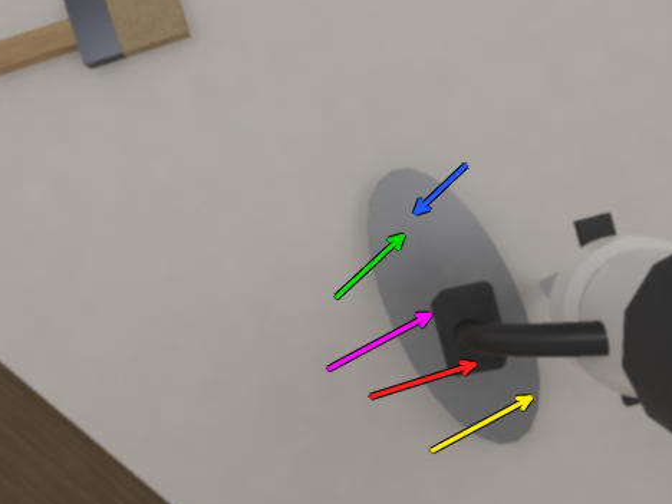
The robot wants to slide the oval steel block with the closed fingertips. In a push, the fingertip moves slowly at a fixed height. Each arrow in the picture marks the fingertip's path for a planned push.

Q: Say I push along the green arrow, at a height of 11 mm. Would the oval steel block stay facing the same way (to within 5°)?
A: No
